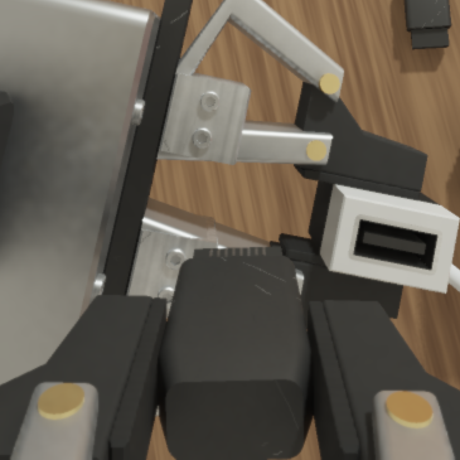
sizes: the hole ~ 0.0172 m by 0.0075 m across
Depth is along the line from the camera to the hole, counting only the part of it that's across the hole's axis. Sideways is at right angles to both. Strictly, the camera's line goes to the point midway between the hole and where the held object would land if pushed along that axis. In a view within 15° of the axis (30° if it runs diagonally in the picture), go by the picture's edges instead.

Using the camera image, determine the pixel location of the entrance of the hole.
(395, 244)
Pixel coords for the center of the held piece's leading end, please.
(238, 265)
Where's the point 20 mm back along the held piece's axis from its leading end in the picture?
(237, 323)
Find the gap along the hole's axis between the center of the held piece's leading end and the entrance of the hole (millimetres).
6.3
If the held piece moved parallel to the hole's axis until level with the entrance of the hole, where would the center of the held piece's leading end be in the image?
(236, 253)
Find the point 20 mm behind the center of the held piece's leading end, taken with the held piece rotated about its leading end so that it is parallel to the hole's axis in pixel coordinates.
(245, 314)
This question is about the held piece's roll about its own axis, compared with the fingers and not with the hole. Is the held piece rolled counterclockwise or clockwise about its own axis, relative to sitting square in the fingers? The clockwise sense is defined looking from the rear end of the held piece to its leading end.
counterclockwise
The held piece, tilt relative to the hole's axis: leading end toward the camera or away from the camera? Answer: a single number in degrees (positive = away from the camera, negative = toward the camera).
-2
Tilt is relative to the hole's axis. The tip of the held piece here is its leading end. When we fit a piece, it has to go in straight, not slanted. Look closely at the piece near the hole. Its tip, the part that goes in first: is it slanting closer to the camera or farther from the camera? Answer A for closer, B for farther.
A
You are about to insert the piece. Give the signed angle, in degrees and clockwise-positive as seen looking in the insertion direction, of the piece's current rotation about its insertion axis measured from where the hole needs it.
-14°
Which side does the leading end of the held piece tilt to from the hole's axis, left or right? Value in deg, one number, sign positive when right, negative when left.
5
